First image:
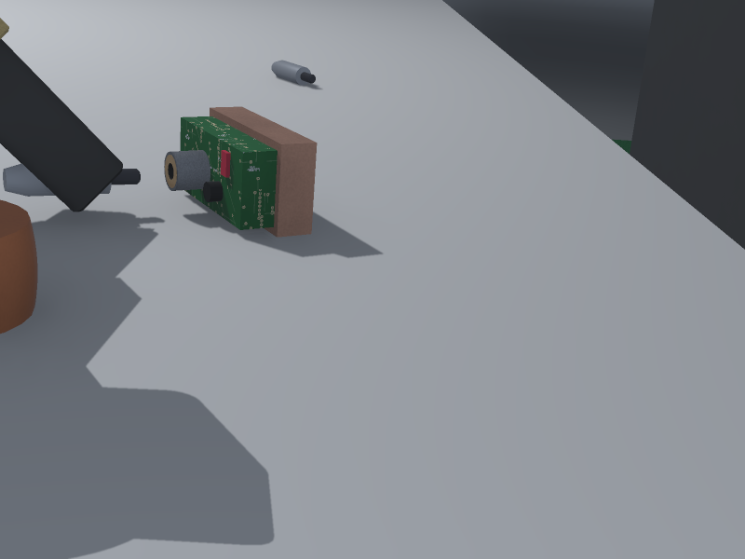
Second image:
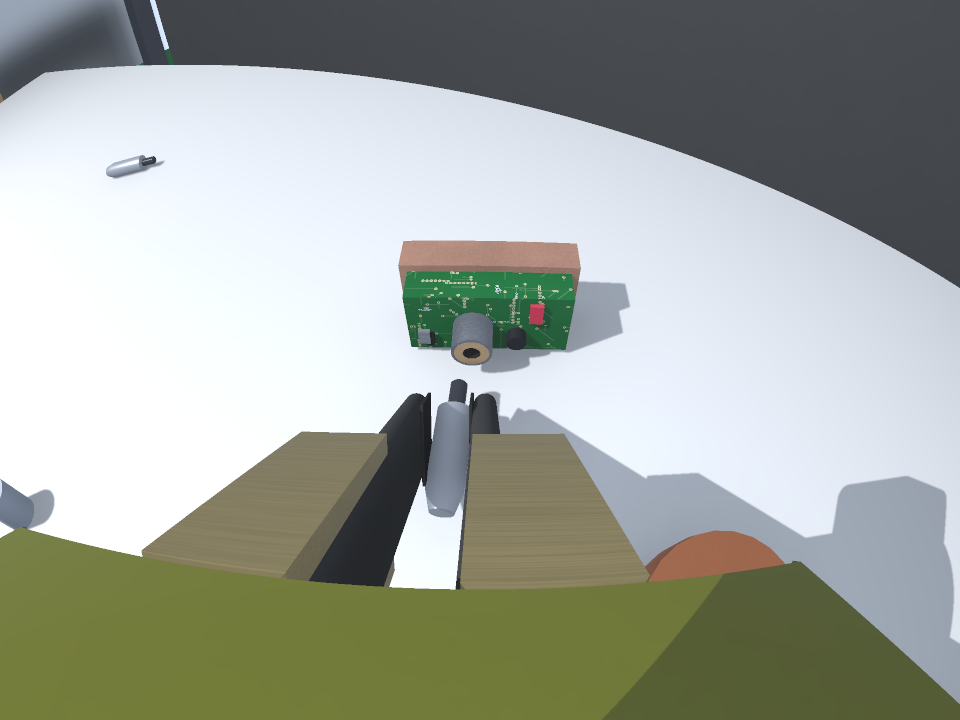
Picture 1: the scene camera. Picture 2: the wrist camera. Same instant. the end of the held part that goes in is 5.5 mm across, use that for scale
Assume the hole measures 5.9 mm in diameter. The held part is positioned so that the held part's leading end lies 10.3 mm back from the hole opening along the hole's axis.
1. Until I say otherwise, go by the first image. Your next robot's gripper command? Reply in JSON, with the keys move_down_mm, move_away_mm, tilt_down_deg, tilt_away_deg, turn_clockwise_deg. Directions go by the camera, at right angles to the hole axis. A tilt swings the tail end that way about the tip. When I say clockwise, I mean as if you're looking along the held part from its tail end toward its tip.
{"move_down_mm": -1.1, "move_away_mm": -3.9, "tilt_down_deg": 2, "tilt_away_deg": -3, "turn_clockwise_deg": 0}
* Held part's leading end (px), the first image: [139, 176]
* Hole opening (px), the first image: [170, 171]
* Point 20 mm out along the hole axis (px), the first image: [114, 174]
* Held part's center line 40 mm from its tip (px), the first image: [19, 179]
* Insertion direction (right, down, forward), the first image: [0.86, -0.11, 0.50]
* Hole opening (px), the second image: [471, 353]
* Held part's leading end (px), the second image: [459, 382]
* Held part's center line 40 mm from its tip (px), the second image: [443, 497]
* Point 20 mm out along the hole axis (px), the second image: [469, 404]
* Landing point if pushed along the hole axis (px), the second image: [461, 357]
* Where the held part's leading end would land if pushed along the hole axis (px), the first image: [167, 174]

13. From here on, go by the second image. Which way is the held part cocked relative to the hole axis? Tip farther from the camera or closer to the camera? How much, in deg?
Farther, 1°
